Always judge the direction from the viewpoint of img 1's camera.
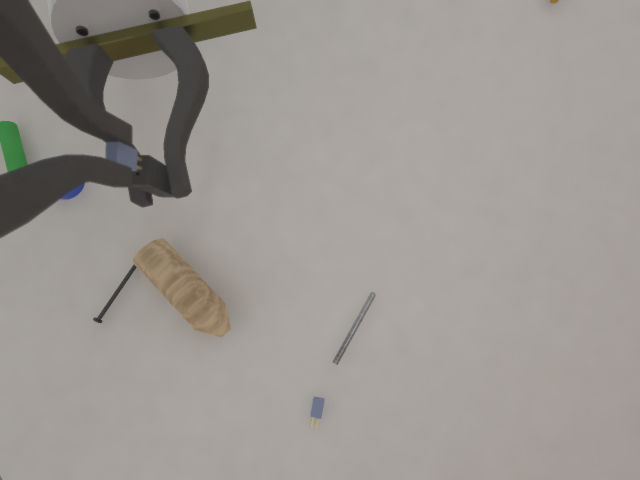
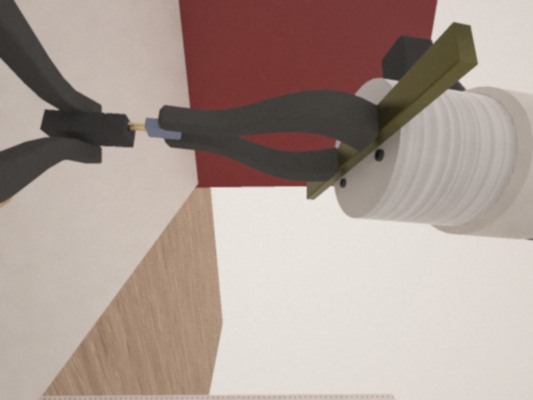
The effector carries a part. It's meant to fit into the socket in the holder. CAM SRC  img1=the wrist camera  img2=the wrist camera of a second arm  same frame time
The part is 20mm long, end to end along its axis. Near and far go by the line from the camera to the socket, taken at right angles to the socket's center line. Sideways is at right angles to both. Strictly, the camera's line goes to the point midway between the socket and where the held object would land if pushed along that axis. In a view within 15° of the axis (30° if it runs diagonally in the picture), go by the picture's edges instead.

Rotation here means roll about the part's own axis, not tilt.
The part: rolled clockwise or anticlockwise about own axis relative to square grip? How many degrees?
0°
